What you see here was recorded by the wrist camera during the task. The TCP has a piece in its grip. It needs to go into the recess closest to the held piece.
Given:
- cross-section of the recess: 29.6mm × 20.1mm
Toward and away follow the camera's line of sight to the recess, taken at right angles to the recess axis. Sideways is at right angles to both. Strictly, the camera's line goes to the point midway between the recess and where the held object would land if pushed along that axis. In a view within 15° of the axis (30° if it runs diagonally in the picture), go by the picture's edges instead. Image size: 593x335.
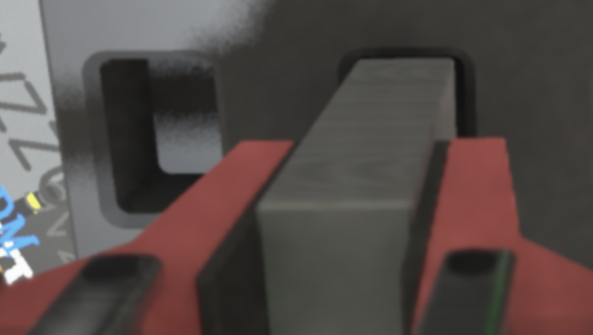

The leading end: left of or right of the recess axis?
Left
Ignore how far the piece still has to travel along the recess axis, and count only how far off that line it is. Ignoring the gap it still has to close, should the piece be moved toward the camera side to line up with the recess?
No
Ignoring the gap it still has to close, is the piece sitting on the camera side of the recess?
Yes
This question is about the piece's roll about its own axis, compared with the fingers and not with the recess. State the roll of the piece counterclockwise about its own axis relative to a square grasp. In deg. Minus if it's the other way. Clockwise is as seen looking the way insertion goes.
0
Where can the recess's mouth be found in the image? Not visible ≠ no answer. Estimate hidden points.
(409, 138)
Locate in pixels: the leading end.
(408, 129)
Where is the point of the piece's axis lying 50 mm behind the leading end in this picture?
(350, 288)
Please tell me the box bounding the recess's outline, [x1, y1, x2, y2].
[348, 57, 467, 215]
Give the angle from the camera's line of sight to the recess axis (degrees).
23°
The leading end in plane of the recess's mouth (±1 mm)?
Yes
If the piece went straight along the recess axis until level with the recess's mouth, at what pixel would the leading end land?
(408, 128)
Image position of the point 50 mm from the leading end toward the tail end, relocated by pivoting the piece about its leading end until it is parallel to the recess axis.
(351, 288)
